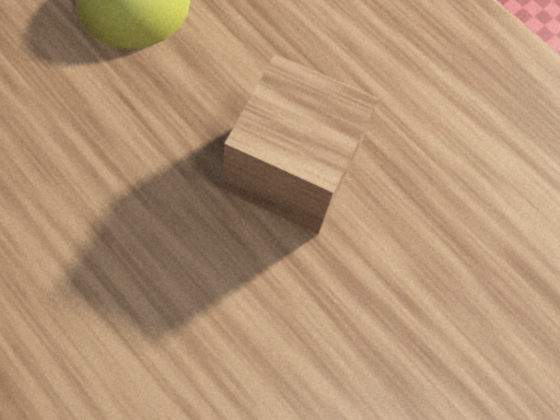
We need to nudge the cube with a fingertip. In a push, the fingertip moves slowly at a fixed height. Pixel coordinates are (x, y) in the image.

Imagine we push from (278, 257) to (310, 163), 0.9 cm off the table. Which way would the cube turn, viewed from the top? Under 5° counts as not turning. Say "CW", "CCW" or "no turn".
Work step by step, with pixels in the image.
In the image, it goes mostly up.
The center of mass is at (297, 146). Projected to the push's height, it's at (293, 162).
The push's line passes right of the center of mass.
Pushing up, right of the center of mass, turns it counterclockwise.
Answer: CCW
